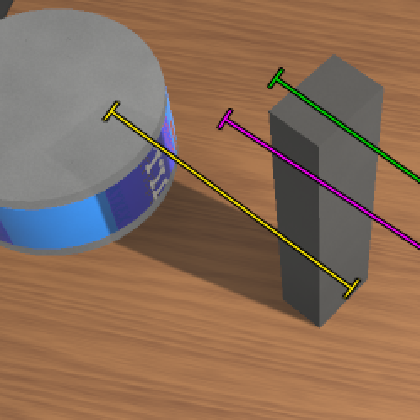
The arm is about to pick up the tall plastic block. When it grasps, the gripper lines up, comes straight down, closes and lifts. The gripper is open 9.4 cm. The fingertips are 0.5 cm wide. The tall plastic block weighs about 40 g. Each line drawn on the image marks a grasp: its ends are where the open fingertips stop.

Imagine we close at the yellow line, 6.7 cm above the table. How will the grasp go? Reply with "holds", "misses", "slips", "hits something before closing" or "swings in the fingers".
misses
